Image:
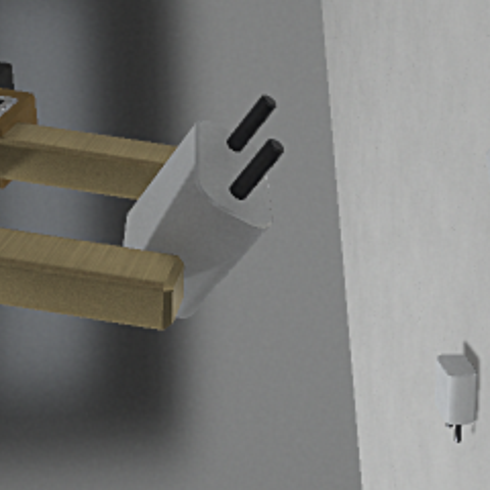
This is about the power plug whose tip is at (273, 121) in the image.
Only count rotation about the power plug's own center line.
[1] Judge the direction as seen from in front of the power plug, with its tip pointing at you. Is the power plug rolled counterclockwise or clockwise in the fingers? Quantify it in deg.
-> 14 degrees counterclockwise

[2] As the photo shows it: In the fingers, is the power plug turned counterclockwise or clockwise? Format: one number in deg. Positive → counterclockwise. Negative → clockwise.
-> 14

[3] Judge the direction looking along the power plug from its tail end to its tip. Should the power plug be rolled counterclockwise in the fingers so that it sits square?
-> yes

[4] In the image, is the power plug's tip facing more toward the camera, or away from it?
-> toward
